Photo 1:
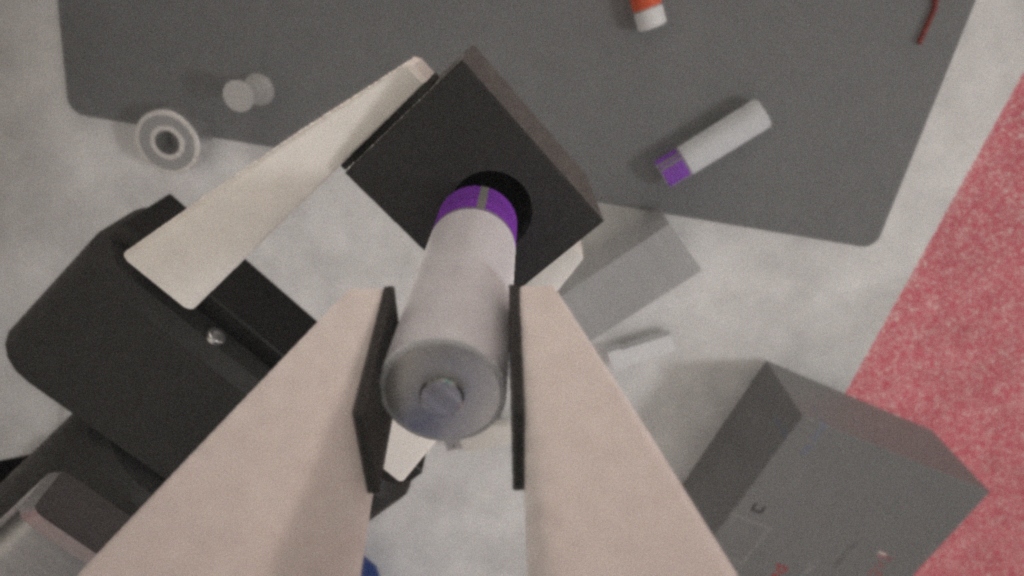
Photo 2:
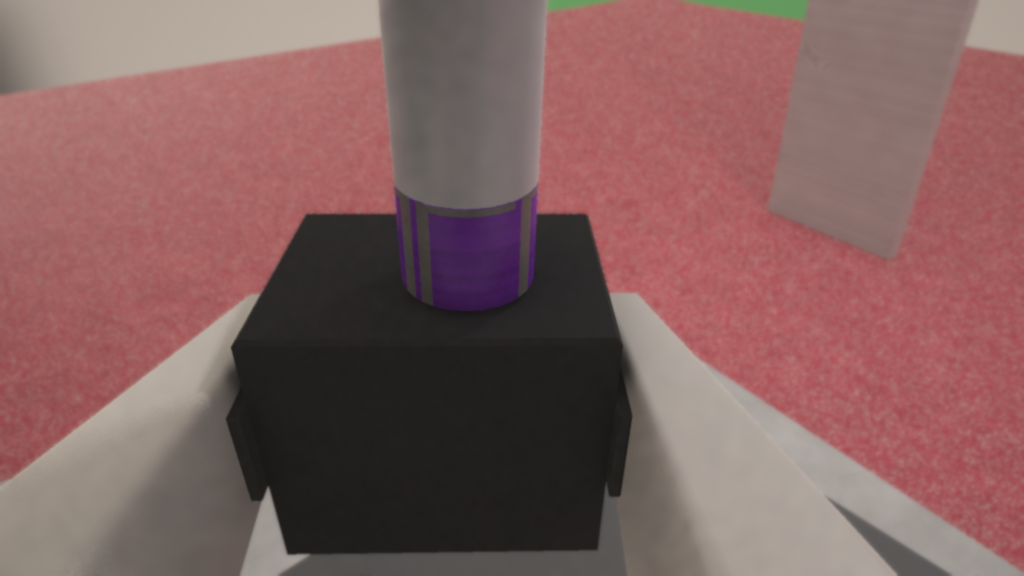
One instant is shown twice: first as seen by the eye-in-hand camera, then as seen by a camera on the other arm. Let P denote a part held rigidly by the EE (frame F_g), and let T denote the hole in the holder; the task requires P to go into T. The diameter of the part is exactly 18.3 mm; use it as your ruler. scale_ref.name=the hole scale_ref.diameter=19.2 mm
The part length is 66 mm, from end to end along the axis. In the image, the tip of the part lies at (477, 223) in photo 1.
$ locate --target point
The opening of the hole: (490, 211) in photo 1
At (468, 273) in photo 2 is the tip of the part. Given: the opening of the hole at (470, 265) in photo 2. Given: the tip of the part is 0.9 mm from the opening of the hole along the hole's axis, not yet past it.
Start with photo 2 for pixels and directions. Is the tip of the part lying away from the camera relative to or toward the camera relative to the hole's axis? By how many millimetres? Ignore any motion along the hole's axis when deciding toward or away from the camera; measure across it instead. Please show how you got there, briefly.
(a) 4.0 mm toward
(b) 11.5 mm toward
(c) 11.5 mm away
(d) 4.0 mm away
Photo 2: tip at (468, 273), hole at (470, 265)
Photo 1: tip at (477, 223), hole at (490, 211)
Let g be the gap along the axis, d the offset away from photo 2's camera, and s the offset to the right in photo 2
s ≈ -0.4 mm
In photo 2 it looks -1.2 mm out along the axis: 0.86 g + 0.5 d = -1.2
In photo 1 it looks 3.0 mm out along the axis: 0.32 g - 0.74 d + 0.6 s = 3.0
Solving: g = 0.9 mm, d = -4.0 mm
Final answer: a
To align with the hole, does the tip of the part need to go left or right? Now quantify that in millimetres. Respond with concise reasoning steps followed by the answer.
Tip at (468, 273), hole at (470, 265)
Gap along the axis ≈ 0.9 mm
Pushed straight in, it lands at (468, 279)
Its miss has a component of 2.5 px left
Scale that way ≈ 7.02 px/mm
Offset = 2.5 / 7.02 = 0.4 mm
Final answer: Right, 0.4 mm
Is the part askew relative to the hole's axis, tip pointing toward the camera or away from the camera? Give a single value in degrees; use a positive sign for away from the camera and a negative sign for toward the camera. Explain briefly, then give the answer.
Tip at (468, 273)
30 mm back along its center line: (464, 54)
If it were straight, that would be at (461, 50)
The difference has a component of 2.9 px toward the camera
At about 2.0 px/mm, that's 2.9 / 2.0 = 1.4 mm
Its back end leans asin(1.4 / 30) = 3° that way, so its tip points away from the camera
Final answer: 3
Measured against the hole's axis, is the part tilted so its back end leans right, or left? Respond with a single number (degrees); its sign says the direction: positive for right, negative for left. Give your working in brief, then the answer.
Tip at (468, 273)
30 mm back along its center line: (464, 54)
If it were straight, that would be at (461, 50)
The difference has a component of 2.8 px right
At about 8.76 px/mm, that's 2.8 / 8.76 = 0.3 mm
Its back end leans asin(0.3 / 30) = 1° that way, so its tip points left
Final answer: 1
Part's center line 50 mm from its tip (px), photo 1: (453, 337)
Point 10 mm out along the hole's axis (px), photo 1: (489, 226)
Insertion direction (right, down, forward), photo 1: [0.00, -0.42, 0.91]
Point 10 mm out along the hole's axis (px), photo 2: (468, 202)
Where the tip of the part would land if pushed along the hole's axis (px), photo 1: (477, 221)
